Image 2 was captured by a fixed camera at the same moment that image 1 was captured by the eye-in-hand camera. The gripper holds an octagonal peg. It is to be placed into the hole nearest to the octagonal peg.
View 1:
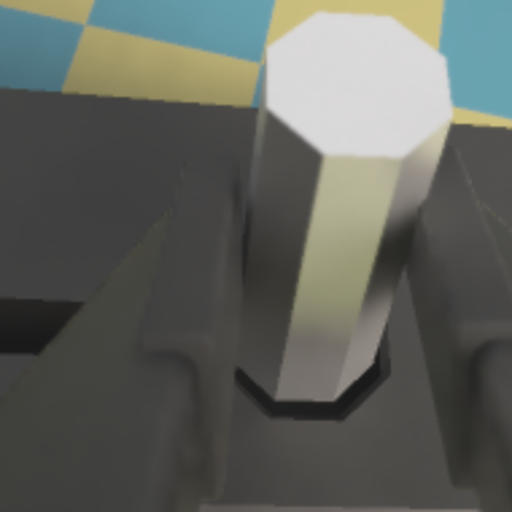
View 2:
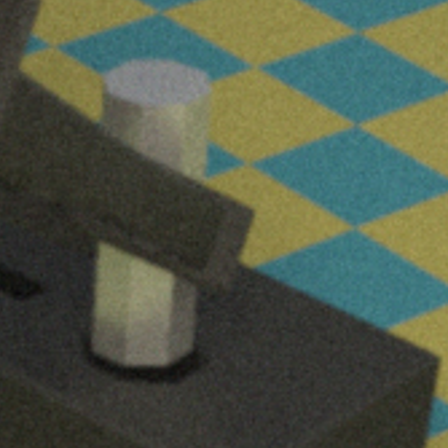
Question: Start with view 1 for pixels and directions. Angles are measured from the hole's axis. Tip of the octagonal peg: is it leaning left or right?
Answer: Right.
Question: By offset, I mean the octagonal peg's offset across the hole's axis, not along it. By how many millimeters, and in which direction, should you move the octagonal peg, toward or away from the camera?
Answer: 0.8 mm away from the camera
